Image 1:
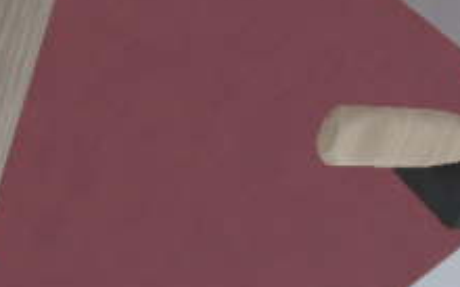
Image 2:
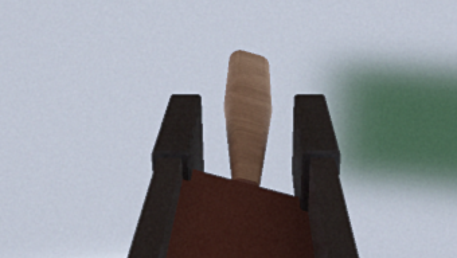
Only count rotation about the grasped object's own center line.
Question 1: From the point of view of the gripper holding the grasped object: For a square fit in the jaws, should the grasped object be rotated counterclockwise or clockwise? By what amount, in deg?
17 deg counterclockwise
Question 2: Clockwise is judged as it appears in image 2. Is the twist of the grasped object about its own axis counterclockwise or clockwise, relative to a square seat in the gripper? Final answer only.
clockwise
